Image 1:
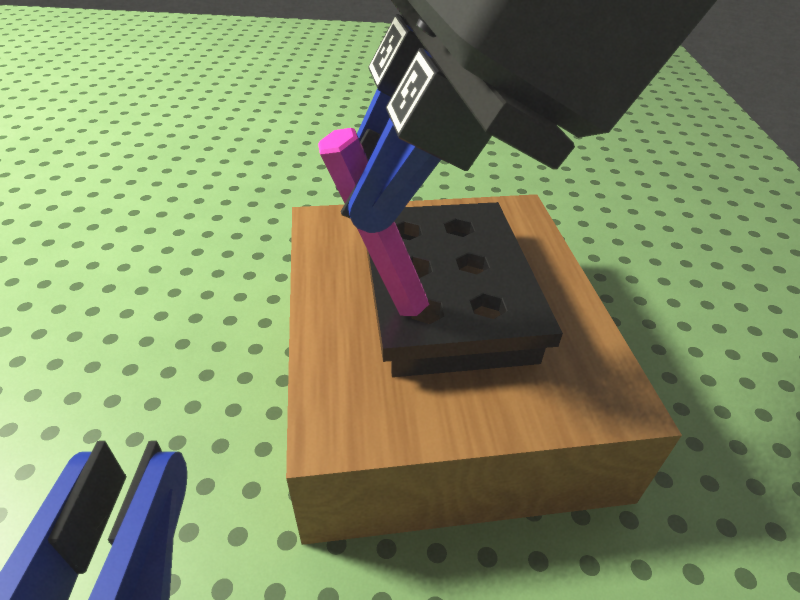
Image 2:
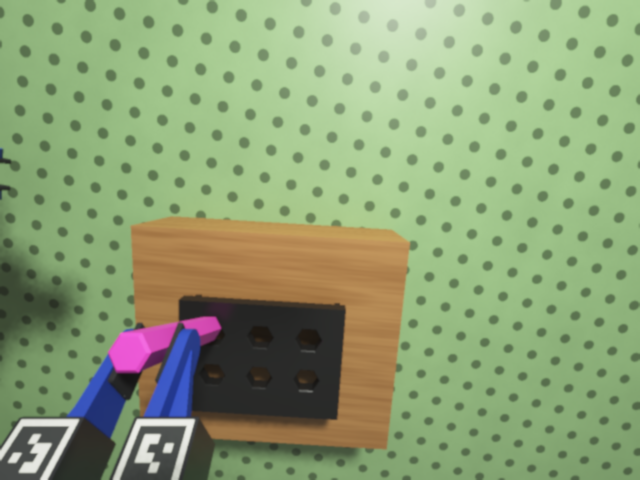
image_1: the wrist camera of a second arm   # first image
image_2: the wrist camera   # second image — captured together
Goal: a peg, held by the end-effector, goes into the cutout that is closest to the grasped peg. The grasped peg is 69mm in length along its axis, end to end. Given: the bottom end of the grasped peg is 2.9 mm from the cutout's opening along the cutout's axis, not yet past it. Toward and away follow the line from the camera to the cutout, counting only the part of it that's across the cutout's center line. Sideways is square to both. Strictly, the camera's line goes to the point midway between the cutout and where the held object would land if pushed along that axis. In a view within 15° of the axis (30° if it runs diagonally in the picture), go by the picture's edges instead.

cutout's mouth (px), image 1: (426, 310)
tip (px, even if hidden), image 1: (413, 305)
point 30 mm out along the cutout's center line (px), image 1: (431, 242)
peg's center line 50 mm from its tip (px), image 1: (361, 193)
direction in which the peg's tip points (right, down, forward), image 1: [0.32, 0.66, 0.68]
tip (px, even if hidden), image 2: (209, 328)
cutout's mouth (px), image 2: (211, 334)
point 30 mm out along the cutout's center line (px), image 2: (186, 368)
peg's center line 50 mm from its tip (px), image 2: (159, 343)
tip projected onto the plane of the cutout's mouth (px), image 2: (211, 325)
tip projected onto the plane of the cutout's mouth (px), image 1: (413, 311)
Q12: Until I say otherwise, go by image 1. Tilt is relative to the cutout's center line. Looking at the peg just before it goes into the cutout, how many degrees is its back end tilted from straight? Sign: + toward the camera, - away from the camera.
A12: +4.6°
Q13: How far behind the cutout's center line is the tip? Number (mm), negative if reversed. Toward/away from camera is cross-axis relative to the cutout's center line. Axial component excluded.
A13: -1
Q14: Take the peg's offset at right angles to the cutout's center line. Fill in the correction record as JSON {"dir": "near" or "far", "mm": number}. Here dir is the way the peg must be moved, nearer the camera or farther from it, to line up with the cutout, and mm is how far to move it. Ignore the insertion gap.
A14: {"dir": "far", "mm": 1}
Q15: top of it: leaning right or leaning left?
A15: left
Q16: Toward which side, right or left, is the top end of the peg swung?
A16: left
